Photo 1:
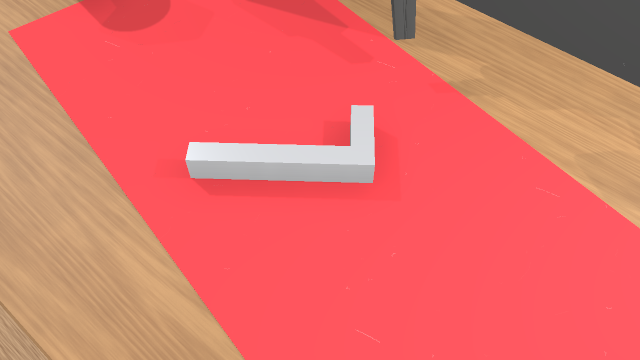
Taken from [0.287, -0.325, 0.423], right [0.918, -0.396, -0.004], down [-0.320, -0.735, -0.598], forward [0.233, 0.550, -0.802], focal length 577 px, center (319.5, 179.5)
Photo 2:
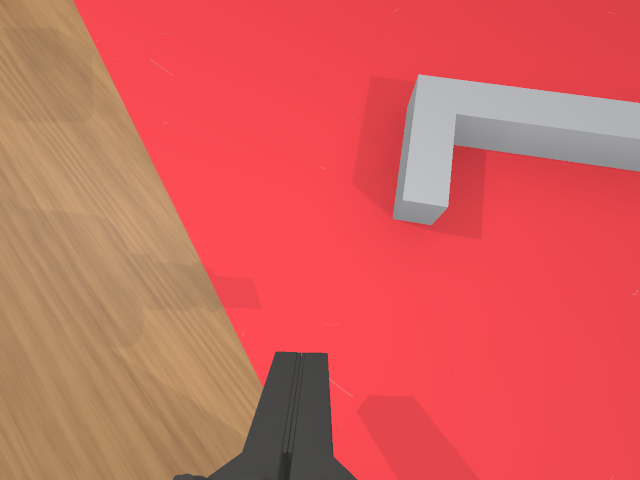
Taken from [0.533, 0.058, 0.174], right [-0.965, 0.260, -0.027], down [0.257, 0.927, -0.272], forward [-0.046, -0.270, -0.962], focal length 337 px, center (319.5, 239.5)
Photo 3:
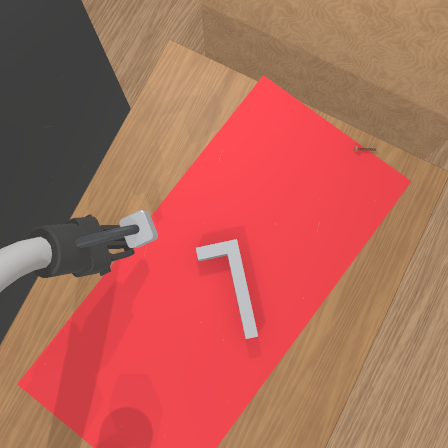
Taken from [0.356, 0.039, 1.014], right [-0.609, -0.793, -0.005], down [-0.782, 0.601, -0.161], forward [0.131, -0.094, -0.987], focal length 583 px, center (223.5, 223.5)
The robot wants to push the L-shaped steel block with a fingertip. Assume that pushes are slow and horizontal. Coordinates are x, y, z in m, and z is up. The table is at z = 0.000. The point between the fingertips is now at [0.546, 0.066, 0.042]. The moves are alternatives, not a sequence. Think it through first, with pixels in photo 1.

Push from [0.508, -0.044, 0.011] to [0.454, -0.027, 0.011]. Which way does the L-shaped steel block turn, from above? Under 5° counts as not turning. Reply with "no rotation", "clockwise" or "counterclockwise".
Center of mass: [300, 155]
Path: [420, 147] to [360, 151]
Looking along the push, its line passes 0.001 m right of the center of mass.
That leaves almost no lever to turn it.
Answer: no rotation

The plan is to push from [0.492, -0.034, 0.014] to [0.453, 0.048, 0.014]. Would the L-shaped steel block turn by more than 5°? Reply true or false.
Center of mass: [300, 155]
Path: [400, 142] to [327, 96]
Looking along the push, its line passes 0.072 m right of the center of mass.
Pushing on the right turns it counterclockwise.
Answer: true

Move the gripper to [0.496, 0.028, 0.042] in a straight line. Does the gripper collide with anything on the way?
Path of the gripper's tip: [404, 38] to [377, 75]
Height above the table: 0.042 m to 0.042 m
Nothing is in the way.
Answer: No.

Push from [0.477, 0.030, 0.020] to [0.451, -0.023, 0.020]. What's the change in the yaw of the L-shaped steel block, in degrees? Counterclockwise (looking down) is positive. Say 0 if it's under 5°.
Center of mass: [300, 155]
Path: [356, 97] to [356, 143]
Looking along the push, its line passes 0.051 m left of the center of mass.
Pushing on the left turns it clockwise.
Answer: -21

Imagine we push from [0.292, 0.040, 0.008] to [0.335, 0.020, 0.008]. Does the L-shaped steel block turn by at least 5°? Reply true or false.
Center of mass: [300, 155]
Path: [171, 156] to [222, 157]
The line of the push goes through the center of mass.
That leaves almost no lever to turn it.
Answer: false

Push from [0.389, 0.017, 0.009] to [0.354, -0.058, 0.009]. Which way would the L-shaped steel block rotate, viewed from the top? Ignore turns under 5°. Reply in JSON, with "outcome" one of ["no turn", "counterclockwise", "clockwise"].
Center of mass: [300, 155]
Path: [278, 141] to [270, 215]
Looking along the push, its line passes 0.022 m right of the center of mass.
Pushing on the right turns it counterclockwise.
Answer: {"outcome": "counterclockwise"}
